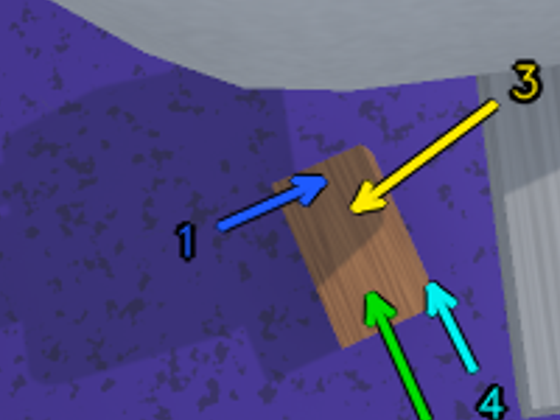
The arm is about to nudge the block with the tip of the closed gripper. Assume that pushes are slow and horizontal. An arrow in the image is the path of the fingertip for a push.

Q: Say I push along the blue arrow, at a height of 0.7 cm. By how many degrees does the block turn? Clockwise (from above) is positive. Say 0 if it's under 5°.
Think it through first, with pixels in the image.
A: The push goes from (221, 226) to (320, 181).
In the image, it goes mostly right.
The center of mass is at (358, 244).
The push's line passes above the center of mass.
Pushing right, above the center of mass, turns it clockwise.
Answer: 27
